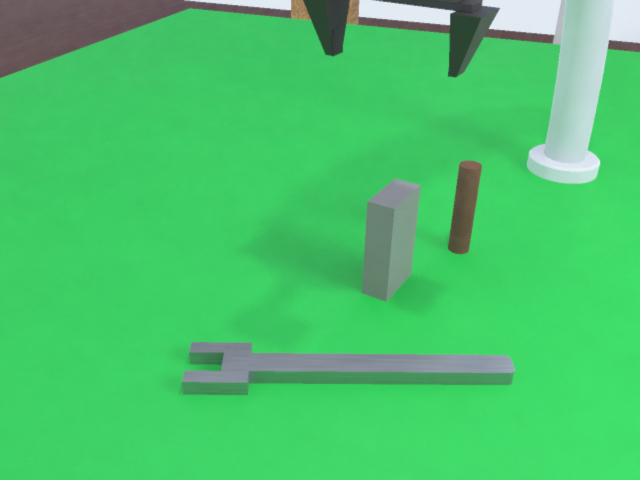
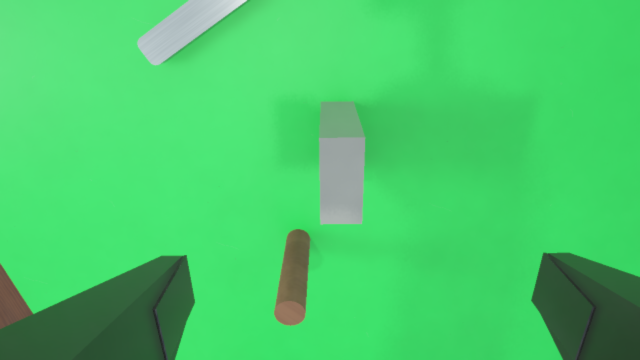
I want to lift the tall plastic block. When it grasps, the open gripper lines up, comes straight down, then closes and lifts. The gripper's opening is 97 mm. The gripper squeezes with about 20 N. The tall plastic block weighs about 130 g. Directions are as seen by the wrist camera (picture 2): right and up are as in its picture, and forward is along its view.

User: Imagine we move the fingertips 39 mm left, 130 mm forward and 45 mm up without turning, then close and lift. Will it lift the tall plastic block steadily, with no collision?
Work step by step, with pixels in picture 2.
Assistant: Open fingertips: [198, 153] and [355, 151]
Their height above the table: 82 mm
Way in: a finger hits the tall plastic block at [357, 173].
Answer: No

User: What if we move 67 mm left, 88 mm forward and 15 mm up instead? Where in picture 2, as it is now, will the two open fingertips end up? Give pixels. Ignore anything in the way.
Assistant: [116, 205] and [306, 203]

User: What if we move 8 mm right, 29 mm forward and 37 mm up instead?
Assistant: [241, 156] and [514, 152]

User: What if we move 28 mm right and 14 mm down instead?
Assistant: [291, 328] and [638, 327]

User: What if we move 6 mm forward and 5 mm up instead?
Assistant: [196, 256] and [524, 253]
